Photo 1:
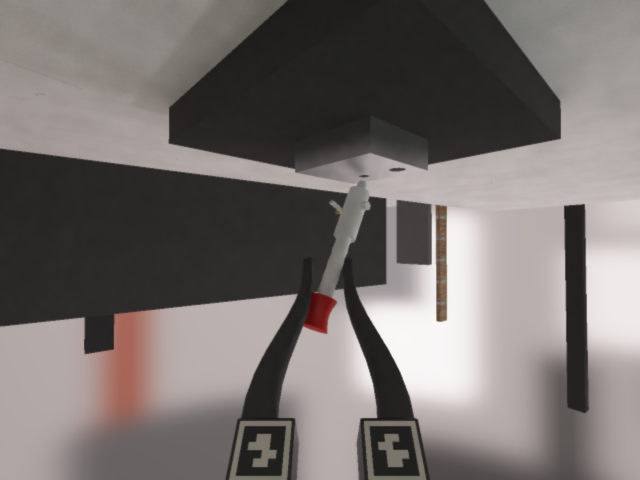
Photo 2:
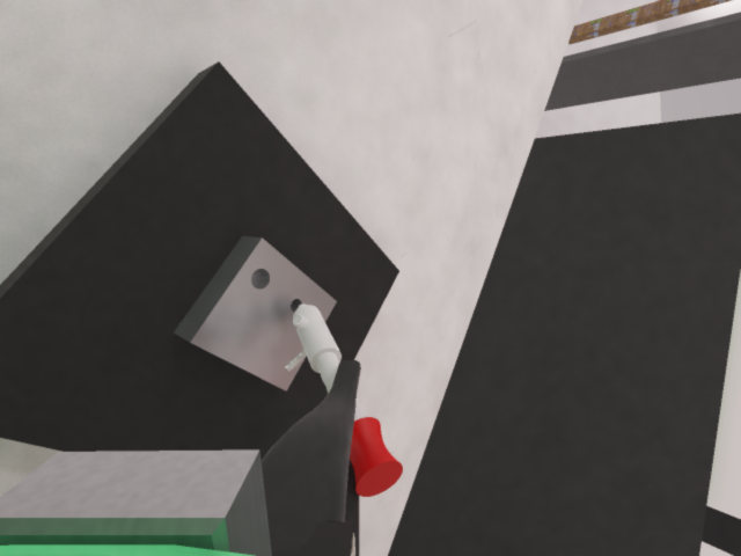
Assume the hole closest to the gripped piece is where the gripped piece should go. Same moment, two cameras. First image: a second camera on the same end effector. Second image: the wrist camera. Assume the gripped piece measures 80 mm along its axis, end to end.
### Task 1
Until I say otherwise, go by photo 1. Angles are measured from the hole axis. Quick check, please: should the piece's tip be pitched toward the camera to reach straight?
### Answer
Yes
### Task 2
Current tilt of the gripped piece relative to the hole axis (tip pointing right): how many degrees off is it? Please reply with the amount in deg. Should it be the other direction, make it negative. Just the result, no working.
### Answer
+16
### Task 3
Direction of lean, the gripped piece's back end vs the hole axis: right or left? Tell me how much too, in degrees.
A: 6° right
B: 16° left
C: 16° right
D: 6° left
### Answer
B
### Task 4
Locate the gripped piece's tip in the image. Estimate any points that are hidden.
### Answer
x=362, y=182
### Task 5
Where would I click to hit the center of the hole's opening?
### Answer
x=364, y=176
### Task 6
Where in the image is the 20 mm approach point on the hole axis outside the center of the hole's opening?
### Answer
x=364, y=213
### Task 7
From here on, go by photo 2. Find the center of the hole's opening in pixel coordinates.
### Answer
x=296, y=305
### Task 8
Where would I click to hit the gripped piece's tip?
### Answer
x=302, y=308
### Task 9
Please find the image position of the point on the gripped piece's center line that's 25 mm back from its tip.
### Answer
x=319, y=344
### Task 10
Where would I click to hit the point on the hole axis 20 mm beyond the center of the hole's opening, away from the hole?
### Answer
x=326, y=314
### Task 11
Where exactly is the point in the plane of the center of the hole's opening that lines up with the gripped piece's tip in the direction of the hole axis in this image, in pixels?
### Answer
x=297, y=306
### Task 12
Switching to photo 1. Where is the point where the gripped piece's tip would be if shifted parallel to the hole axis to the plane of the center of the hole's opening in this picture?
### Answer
x=362, y=176
